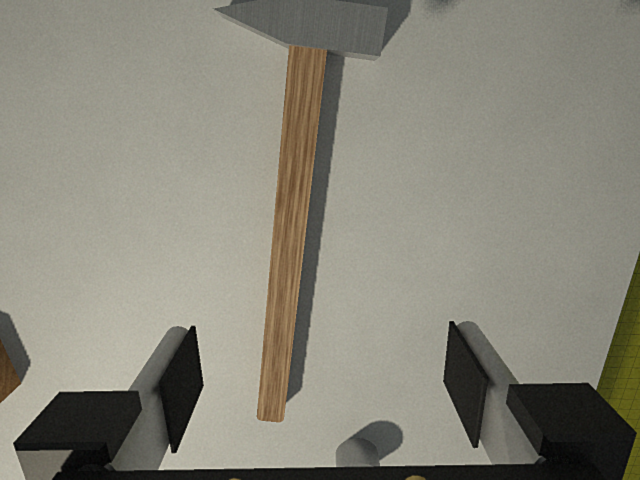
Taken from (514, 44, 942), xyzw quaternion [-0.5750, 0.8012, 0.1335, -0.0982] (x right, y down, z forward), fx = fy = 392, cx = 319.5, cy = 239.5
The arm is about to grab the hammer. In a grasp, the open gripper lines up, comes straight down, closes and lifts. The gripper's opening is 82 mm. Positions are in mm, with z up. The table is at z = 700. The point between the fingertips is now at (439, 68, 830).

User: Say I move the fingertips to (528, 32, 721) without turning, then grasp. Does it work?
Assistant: No.

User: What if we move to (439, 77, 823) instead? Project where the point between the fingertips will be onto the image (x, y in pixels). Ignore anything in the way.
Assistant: (296, 349)

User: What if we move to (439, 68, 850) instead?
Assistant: (323, 395)

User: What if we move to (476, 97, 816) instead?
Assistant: (210, 266)

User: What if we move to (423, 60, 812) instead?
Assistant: (355, 355)
